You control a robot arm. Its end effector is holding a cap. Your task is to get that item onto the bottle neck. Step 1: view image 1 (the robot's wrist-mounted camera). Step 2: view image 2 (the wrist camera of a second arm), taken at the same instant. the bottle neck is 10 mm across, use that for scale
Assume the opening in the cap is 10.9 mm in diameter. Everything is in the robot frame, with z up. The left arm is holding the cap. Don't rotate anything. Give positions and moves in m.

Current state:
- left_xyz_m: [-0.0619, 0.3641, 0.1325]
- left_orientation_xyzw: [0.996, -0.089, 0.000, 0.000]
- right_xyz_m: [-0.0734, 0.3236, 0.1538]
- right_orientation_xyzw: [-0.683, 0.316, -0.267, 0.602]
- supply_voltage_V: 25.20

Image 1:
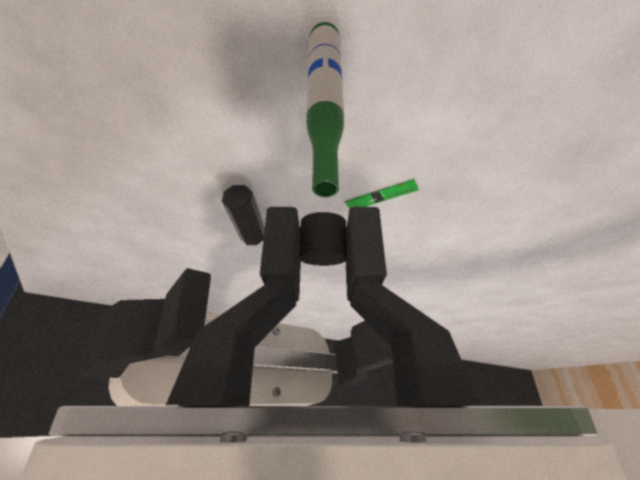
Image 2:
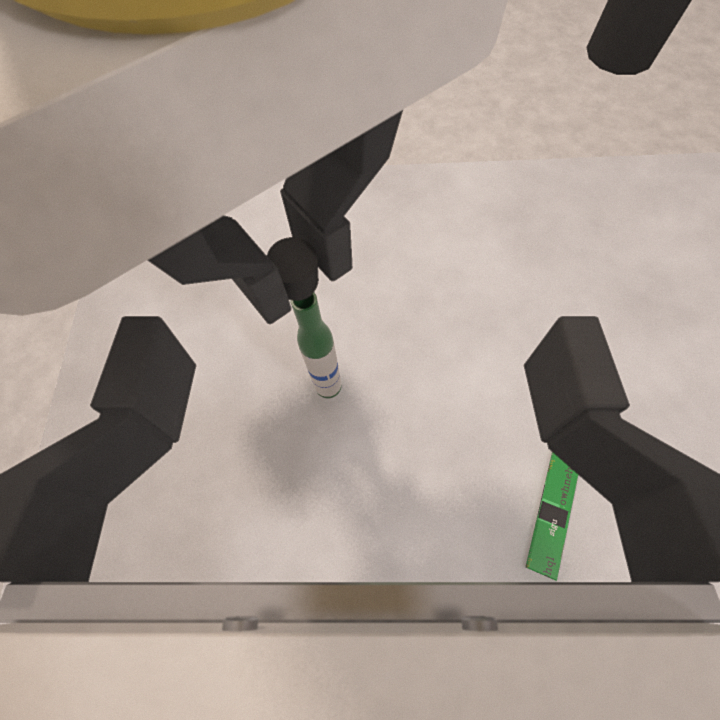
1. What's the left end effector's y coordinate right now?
0.3641 m

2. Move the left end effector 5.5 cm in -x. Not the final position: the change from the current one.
[-0.0550, 0.0000, 0.0000]

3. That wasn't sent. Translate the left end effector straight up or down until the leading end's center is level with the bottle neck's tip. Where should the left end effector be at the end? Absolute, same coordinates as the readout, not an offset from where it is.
[-0.0619, 0.3641, 0.1185]
